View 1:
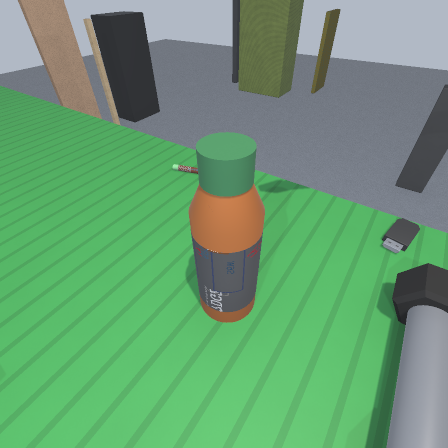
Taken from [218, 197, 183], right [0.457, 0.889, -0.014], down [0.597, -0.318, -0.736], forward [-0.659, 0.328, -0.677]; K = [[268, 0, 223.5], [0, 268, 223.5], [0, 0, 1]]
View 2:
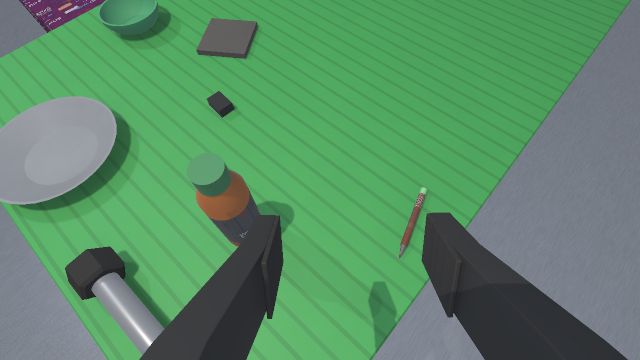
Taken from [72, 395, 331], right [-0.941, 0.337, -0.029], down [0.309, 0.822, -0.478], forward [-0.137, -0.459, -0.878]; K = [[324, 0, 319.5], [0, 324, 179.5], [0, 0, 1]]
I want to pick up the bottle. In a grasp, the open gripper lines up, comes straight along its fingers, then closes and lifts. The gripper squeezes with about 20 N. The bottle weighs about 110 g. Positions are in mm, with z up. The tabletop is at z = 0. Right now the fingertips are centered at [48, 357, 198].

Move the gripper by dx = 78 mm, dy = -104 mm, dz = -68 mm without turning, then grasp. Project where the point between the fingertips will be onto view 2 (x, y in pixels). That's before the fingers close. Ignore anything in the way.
[190, 173]

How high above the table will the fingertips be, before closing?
130 mm

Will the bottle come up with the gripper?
No
